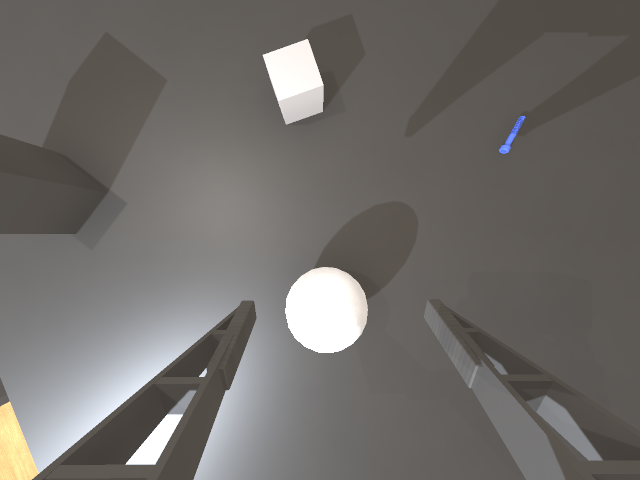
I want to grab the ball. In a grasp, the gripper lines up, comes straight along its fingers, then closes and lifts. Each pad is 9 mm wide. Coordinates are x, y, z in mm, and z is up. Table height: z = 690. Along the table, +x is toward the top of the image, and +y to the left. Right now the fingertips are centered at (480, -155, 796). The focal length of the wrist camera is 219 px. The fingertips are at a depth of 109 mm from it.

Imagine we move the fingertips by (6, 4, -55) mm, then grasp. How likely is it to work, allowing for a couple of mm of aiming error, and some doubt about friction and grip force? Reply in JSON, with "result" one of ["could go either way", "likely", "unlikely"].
{"result": "unlikely"}

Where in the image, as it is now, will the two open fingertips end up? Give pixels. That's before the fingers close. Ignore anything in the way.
(272, 275) and (384, 274)

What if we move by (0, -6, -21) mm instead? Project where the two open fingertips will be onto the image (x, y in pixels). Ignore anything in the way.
(276, 297) and (417, 296)
